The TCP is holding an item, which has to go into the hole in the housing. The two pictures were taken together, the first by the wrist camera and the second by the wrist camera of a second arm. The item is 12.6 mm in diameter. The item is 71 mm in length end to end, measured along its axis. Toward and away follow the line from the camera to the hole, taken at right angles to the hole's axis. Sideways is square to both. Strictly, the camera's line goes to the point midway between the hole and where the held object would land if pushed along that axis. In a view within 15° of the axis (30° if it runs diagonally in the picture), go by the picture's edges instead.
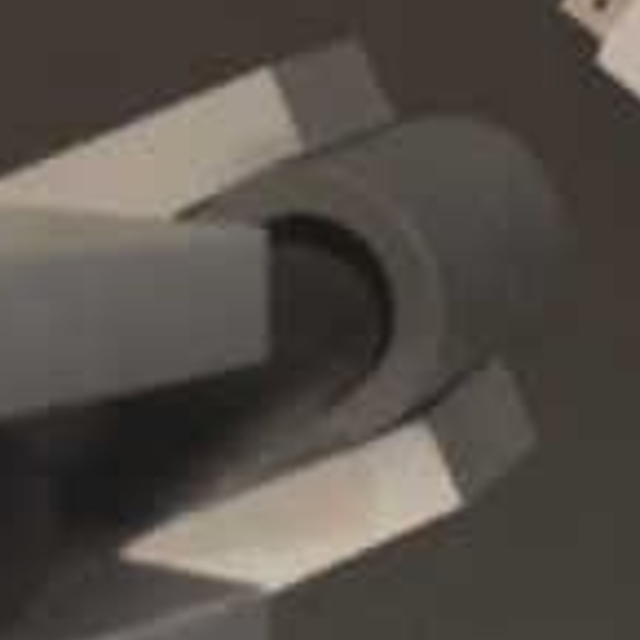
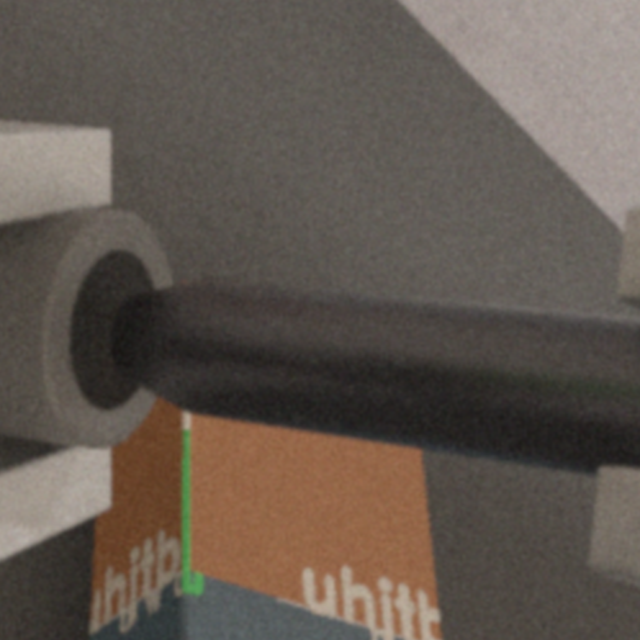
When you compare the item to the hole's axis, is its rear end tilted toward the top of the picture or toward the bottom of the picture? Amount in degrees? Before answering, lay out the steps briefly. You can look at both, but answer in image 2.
Tip at [133, 336]
30 mm back along its center line: [427, 373]
If it were straight, that would be at [428, 371]
The difference has a component of 1.7 px toward the bottom of the picture
At about 12.04 px/mm, that's 1.7 / 12.04 = 0.1 mm
Its rear end leans asin(0.1 / 30) = 0° that way
=> 0 degrees

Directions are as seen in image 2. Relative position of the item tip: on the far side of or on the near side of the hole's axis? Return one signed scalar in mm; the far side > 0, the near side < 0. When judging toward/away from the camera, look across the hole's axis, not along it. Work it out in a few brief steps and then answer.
Image 2: tip at [133, 336], hole at [115, 329]
Image 1: tip at [327, 313], hole at [301, 310]
Let g be the gap along the axis, d the offset away from image 2's camera, and s the offset downward in image 2
s ≈ 0.5 mm
In image 2 it looks 1.8 mm out along the axis: 0.84 g + 0.55 d = 1.8
In image 1 it looks -1.6 mm out along the axis: 0.32 g - 0.9 d + 0.28 s = -1.6
Solving: g = 0.7 mm, d = 2.2 mm
=> 2.2

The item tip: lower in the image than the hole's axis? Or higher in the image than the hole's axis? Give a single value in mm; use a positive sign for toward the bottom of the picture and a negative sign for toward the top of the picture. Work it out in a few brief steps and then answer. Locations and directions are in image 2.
Tip at [133, 336], hole at [115, 329]
Gap along the axis ≈ 0.7 mm
Pushed straight in, it lands at [127, 335]
Its miss has a component of 5.2 px toward the bottom of the picture
Scale that way ≈ 10.77 px/mm
Offset = 5.2 / 10.77 = 0.5 mm
=> 0.5

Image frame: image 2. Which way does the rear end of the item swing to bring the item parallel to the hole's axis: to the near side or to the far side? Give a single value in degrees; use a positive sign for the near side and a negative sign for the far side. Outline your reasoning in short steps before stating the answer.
Tip at [133, 336]
30 mm back along its center line: [427, 373]
If it were straight, that would be at [428, 371]
The difference has a component of 0.6 px to the near side
At about 4.54 px/mm, that's 0.6 / 4.54 = 0.1 mm
Its rear end leans asin(0.1 / 30) = 0° that way
=> 0
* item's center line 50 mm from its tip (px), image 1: [91, 443]
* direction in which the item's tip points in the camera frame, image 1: [0.28, 0.03, 0.96]
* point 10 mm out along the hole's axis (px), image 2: [206, 339]
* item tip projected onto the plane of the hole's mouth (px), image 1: [329, 312]
